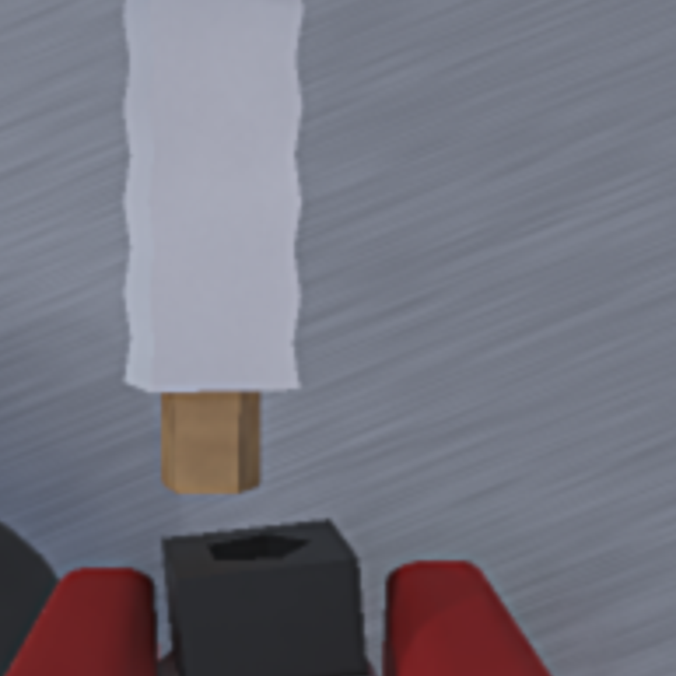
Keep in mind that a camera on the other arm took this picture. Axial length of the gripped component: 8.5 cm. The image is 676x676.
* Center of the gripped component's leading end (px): [210, 488]
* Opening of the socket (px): [256, 547]
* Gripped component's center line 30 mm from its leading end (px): [211, 57]
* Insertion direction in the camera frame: [0.09, 0.97, 0.23]
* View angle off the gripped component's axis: 82.4 deg
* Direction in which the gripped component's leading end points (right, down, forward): [0.00, 0.99, 0.14]
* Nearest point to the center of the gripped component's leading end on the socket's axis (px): [252, 506]
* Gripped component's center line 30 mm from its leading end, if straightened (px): [170, 58]
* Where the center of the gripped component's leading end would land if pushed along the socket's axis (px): [213, 528]

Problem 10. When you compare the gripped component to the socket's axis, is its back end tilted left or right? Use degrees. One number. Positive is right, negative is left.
5.3

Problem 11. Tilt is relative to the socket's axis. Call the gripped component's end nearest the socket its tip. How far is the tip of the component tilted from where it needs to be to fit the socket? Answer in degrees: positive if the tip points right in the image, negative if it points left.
-5.3°

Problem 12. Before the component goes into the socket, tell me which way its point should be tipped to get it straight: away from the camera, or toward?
Away

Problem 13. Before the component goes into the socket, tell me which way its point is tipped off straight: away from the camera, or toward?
Toward

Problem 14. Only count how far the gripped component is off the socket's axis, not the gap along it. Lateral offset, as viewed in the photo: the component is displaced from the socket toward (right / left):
Left

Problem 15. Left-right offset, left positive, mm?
3 mm

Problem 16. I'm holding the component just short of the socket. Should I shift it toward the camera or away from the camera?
I should shift it toward the camera.

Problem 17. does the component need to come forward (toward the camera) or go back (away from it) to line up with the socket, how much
forward, 7 mm
